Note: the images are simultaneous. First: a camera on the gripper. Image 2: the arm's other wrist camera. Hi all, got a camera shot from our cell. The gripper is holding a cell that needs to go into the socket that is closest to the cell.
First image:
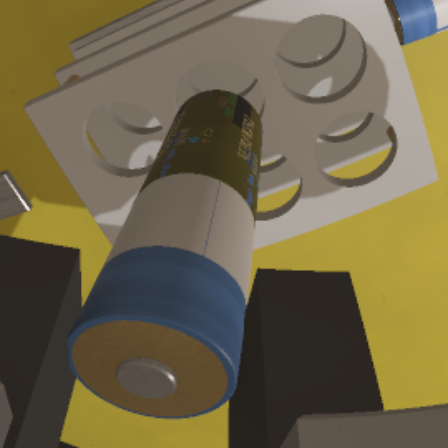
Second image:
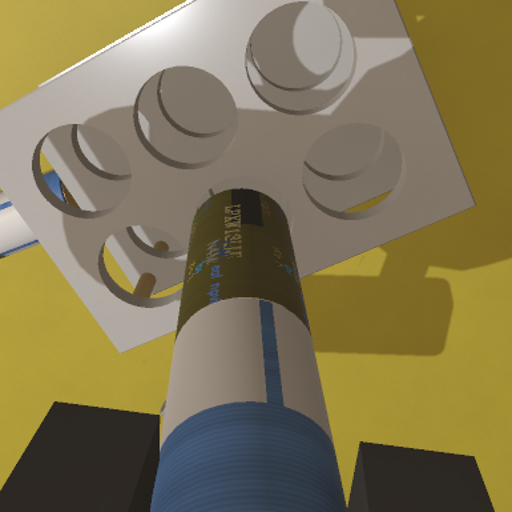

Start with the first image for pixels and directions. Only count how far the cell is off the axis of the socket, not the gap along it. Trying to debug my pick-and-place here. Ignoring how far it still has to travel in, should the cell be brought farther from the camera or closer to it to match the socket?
Closer
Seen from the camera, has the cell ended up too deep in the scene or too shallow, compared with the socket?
Too deep
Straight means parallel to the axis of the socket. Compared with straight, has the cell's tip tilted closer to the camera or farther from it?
Farther from the camera.
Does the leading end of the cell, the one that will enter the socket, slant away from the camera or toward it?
away
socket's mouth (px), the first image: [218, 103]
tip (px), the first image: [217, 131]
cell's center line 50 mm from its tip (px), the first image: [179, 271]
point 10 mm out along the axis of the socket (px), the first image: [217, 121]
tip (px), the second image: [240, 232]
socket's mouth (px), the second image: [244, 222]
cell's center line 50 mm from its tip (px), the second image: [245, 418]
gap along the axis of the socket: 10.0 mm
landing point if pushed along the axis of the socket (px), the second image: [242, 213]
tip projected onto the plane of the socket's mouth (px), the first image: [219, 112]
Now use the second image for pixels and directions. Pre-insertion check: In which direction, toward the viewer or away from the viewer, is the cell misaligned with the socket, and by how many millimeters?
Toward the viewer, 2.5 mm
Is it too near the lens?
Yes
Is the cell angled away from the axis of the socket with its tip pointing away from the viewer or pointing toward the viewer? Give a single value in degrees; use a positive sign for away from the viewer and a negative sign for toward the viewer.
-2
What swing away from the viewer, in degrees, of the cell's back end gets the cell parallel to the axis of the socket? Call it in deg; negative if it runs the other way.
-2
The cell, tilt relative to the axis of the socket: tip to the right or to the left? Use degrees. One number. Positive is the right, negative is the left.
-4
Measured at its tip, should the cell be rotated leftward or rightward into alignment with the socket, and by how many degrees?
Rightward, 4°
